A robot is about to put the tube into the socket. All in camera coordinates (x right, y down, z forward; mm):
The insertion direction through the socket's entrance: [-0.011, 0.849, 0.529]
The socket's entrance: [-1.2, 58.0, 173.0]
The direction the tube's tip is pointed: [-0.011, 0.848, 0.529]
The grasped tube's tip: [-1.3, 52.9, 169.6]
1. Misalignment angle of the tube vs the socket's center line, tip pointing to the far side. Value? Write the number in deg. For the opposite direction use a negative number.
0

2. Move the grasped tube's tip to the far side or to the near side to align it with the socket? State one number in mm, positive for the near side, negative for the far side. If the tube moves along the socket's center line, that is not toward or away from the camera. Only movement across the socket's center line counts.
-0.1

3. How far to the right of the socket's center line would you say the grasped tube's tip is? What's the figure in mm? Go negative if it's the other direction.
-0.2
